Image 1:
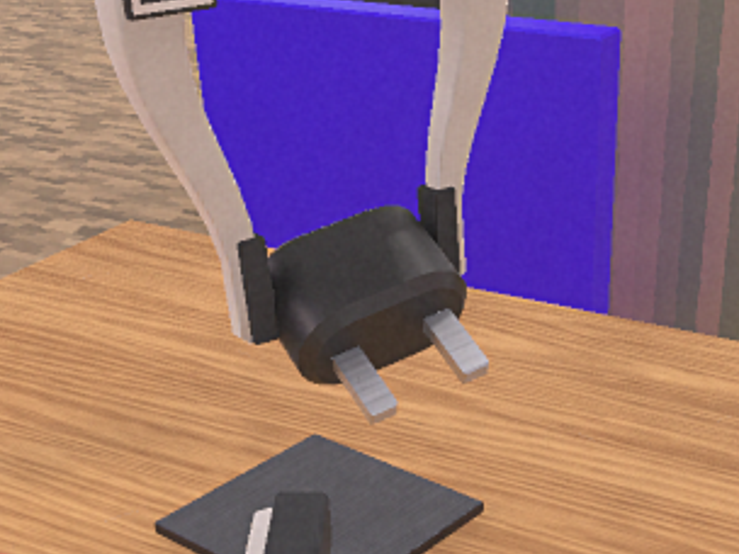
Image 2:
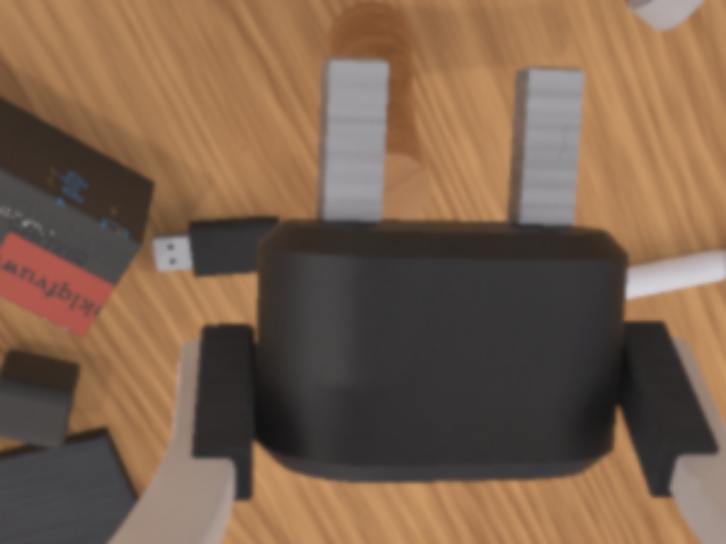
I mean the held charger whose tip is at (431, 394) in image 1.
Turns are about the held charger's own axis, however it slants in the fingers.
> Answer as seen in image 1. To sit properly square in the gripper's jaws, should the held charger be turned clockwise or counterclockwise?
Clockwise
